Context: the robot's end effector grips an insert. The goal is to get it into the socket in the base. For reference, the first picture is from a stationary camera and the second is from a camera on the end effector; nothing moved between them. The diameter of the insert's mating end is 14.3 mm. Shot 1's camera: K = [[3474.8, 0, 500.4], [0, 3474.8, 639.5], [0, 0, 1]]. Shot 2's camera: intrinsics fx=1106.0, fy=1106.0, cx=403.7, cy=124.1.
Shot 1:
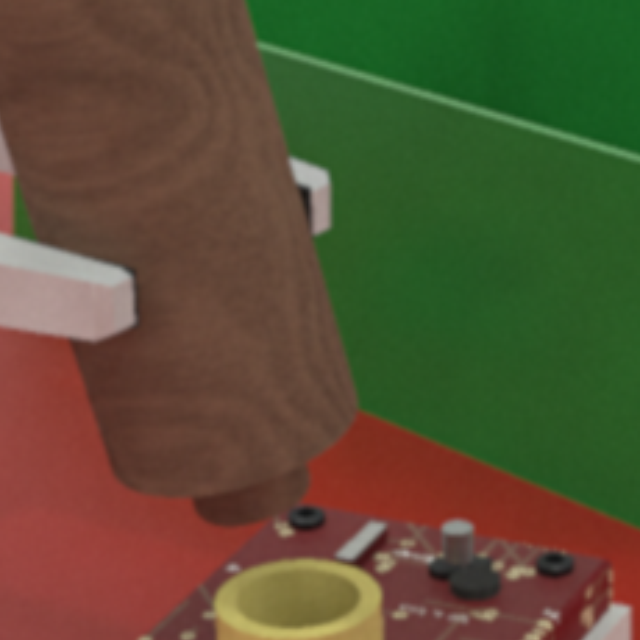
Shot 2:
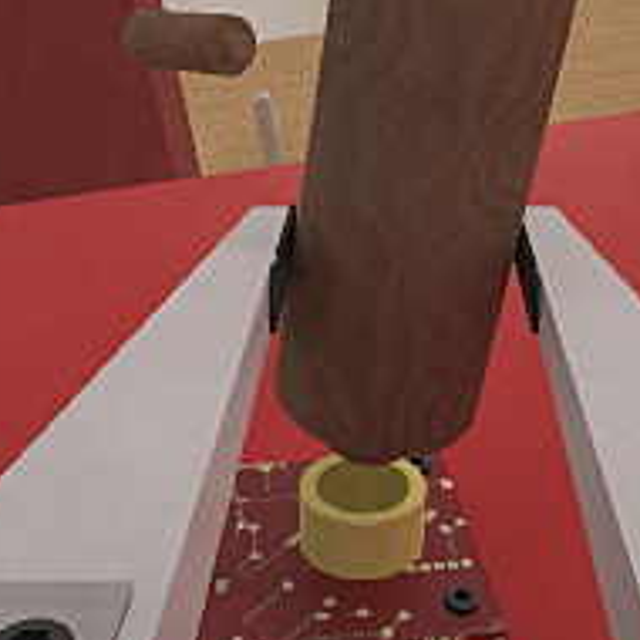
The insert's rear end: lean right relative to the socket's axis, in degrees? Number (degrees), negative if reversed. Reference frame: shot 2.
7
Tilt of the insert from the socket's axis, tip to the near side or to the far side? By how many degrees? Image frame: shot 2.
far side, 9°
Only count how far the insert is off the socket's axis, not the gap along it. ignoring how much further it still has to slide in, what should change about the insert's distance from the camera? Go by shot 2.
make it farther
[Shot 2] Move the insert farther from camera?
Yes
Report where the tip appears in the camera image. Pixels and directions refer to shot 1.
(254, 497)
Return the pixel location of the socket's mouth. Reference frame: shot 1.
(297, 598)
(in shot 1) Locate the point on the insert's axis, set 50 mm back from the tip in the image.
(136, 111)
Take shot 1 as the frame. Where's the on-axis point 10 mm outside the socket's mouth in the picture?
(293, 524)
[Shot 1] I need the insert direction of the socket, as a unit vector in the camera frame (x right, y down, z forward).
[0.02, 0.87, 0.49]
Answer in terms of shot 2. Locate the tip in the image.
(367, 433)
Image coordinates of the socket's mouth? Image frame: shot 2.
(363, 484)
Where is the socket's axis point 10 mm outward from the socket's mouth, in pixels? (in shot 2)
(364, 428)
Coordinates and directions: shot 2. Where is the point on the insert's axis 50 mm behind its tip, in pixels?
(425, 137)
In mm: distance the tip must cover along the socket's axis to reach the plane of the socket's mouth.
12.3 mm
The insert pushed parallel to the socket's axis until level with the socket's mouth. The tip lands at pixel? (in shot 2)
(364, 505)
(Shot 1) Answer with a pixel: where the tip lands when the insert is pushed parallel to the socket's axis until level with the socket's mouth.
(260, 588)
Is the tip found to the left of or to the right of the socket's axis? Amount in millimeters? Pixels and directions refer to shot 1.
left, 4.4 mm
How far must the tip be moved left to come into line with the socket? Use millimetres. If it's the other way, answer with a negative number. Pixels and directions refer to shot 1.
-4.4
